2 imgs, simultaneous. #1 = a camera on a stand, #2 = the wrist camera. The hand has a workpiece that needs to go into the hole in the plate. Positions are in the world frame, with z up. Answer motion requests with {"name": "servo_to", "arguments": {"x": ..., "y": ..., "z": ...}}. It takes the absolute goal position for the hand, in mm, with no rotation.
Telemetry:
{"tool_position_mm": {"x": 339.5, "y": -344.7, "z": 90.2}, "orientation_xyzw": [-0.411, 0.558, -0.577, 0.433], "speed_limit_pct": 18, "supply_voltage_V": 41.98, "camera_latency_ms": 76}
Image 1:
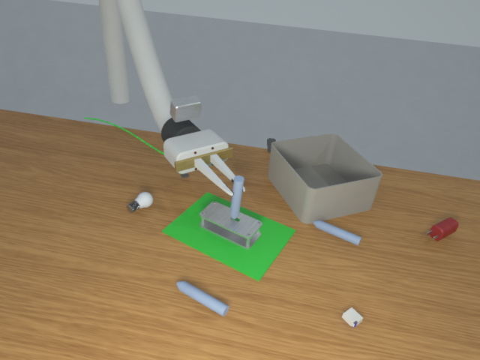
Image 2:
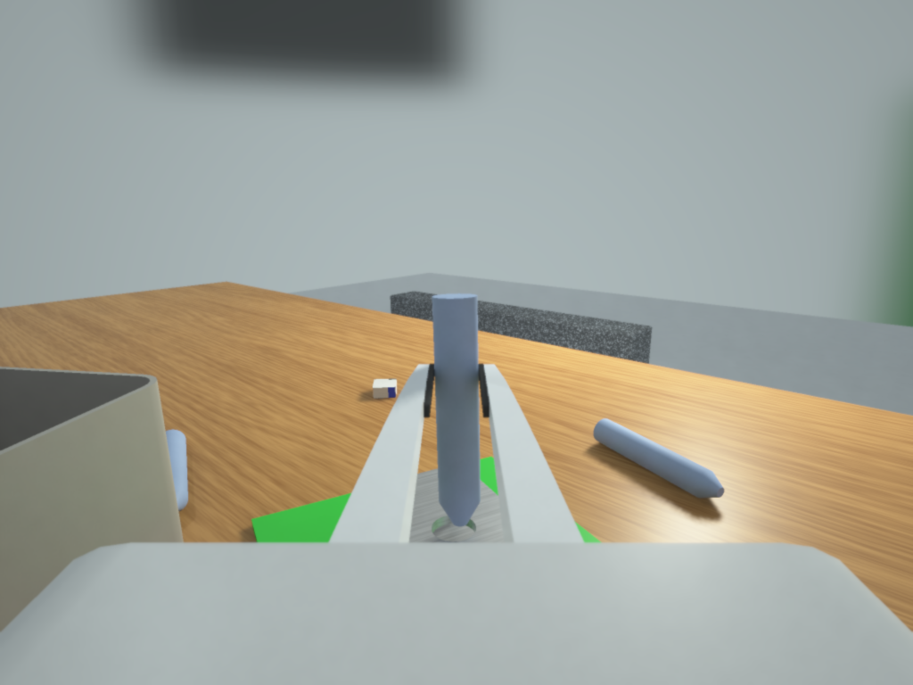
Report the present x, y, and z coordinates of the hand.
{"x": 339.5, "y": -344.7, "z": 90.2}
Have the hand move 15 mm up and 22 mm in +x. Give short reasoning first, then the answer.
Now at {"x": 339.5, "y": -344.7, "z": 90.2}
Move by {"x": 22.0, "y": 0.0, "z": 15.0}
x: 339.5 + 22.0 = 361.5
y: -344.7 + 0.0 = -344.7
z: 90.2 + 15.0 = 105.2
=> {"name": "servo_to", "arguments": {"x": 361.5, "y": -344.7, "z": 105.2}}
